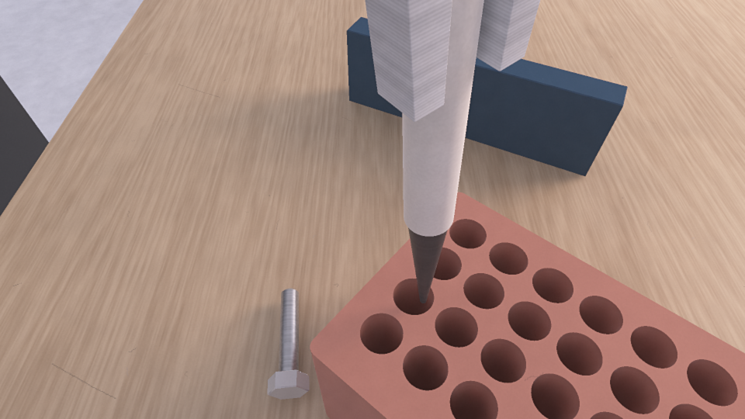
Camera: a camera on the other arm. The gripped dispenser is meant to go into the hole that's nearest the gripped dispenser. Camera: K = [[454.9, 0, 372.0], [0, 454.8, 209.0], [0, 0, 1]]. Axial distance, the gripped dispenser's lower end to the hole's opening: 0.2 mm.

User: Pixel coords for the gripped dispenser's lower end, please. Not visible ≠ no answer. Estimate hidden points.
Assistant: (423, 300)

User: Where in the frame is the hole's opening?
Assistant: (413, 296)

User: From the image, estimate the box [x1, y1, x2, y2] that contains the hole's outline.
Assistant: [393, 278, 434, 315]

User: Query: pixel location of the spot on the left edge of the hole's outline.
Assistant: (393, 292)

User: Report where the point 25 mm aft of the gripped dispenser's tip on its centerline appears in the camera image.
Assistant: (425, 265)

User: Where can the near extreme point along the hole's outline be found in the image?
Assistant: (410, 314)

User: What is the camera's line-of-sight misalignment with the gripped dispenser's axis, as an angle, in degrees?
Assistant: 25.5

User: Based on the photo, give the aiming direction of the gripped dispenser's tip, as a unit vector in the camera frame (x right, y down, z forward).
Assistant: [0.06, 0.60, 0.80]

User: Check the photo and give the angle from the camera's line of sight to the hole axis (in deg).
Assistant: 29.0

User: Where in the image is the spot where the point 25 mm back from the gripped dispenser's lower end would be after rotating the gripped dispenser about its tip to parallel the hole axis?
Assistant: (430, 262)

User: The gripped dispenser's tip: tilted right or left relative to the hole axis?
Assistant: Right

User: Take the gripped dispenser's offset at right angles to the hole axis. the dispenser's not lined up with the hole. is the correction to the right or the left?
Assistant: to the left

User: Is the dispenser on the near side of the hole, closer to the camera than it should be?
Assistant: Yes

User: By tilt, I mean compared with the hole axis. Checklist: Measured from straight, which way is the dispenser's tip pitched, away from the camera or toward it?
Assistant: The tip is pitched 3.3° away from the camera.

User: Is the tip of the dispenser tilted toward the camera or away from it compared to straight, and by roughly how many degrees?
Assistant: Away from the camera, 3.3°
